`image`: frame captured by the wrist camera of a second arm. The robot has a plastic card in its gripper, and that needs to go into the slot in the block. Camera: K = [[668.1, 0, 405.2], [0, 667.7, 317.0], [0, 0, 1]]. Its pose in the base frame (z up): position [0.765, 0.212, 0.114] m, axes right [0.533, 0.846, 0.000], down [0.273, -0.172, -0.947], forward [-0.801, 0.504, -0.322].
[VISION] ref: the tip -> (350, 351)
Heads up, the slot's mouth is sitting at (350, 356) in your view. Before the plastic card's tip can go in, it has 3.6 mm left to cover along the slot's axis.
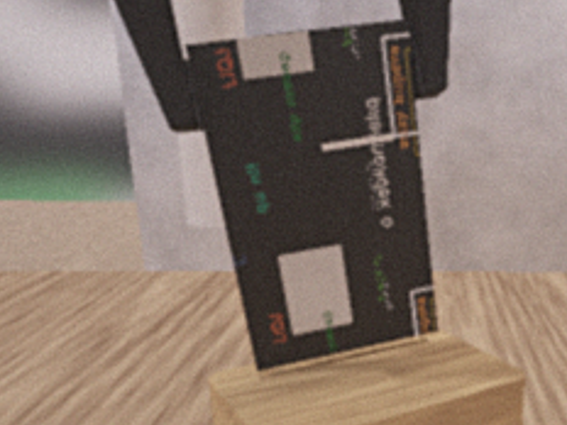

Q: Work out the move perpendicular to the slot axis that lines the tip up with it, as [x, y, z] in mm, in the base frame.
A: [-3.9, 1.9, 0.0]

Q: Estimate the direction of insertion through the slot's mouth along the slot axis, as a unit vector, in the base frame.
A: [0.00, 0.00, -1.00]

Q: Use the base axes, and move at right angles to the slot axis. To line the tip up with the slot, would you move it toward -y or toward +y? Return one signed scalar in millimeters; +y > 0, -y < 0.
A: 1.9

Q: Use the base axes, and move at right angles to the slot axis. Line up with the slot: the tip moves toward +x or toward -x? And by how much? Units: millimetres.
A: 3.9 mm -x

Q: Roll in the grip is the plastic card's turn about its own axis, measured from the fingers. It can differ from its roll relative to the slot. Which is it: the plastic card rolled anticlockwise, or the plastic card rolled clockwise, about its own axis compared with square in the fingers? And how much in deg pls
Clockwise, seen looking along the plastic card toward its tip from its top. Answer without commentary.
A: 0°

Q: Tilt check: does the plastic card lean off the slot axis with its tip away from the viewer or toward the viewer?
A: away

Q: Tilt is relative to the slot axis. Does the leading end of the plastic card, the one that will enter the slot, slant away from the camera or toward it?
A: away

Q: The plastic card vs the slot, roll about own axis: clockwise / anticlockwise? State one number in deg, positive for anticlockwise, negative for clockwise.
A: -16

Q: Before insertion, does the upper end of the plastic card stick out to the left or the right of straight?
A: left
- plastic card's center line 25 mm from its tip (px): (337, 269)
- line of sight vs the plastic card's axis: 65°
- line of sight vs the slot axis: 68°
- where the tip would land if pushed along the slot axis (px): (350, 362)
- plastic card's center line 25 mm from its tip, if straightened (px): (347, 267)
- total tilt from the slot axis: 7°
